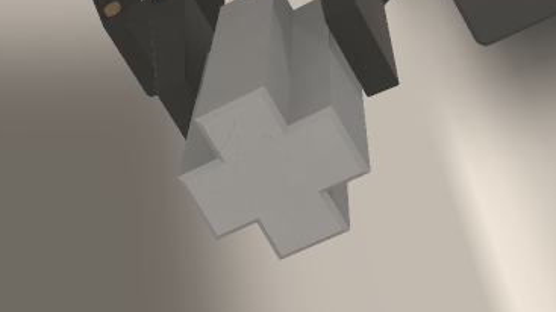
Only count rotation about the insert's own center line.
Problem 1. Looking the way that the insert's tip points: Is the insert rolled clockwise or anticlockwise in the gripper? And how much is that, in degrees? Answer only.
clockwise, 3°
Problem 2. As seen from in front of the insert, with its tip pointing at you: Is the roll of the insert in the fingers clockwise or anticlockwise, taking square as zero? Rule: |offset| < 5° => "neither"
neither
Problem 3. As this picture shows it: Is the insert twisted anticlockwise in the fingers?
yes
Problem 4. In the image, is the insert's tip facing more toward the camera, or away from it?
toward
